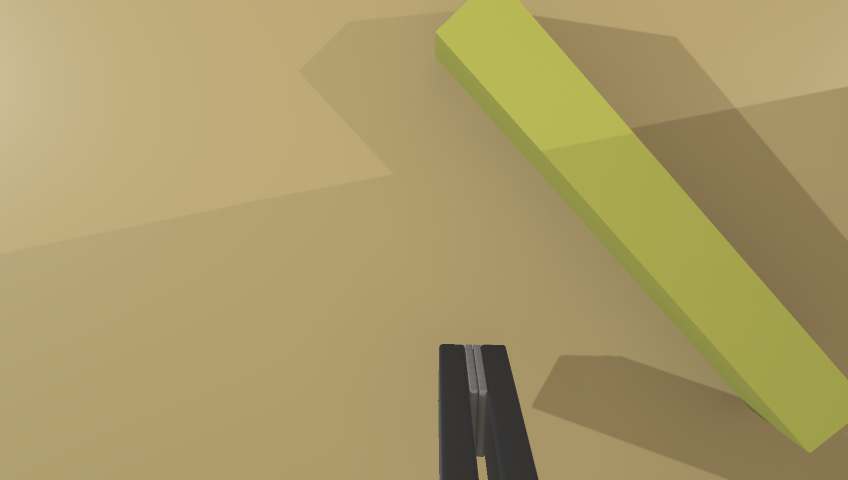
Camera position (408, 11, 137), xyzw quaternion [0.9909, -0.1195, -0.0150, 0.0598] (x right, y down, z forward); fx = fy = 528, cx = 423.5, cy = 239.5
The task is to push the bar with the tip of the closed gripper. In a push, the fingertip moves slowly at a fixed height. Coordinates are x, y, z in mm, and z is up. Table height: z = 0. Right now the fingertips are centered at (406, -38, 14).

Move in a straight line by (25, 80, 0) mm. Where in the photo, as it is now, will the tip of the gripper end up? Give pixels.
(500, 11)

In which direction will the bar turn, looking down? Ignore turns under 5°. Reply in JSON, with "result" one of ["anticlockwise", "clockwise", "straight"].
{"result": "clockwise"}
